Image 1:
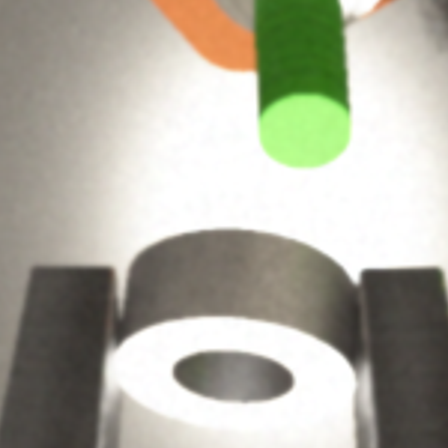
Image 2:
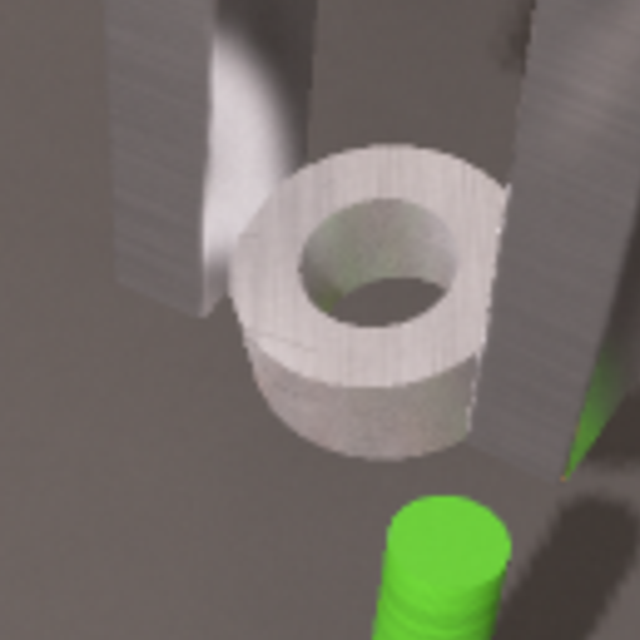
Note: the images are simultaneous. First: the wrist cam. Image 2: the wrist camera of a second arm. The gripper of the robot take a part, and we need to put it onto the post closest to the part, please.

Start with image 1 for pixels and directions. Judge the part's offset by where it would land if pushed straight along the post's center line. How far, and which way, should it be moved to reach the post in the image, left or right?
7 mm right

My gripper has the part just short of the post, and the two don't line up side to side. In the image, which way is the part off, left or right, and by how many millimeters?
Left, 7 mm

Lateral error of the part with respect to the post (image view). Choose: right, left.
Left

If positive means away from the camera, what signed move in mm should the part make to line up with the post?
-2 mm

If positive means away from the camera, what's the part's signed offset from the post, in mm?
+2 mm

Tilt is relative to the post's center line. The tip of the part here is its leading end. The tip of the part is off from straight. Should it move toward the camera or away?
away

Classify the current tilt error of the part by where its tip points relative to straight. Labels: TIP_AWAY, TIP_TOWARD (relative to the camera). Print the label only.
TIP_TOWARD

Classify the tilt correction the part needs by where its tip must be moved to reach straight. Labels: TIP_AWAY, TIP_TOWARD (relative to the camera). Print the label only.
TIP_AWAY

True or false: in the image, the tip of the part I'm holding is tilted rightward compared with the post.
True
